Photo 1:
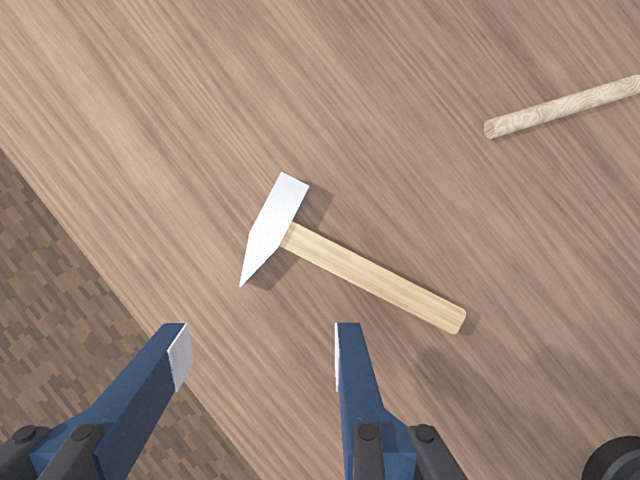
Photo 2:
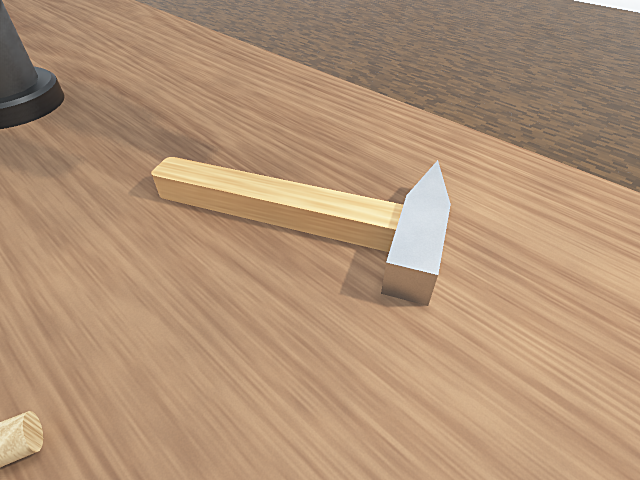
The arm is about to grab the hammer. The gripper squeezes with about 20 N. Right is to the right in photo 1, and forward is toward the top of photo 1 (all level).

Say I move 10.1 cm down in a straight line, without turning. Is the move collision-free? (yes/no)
yes
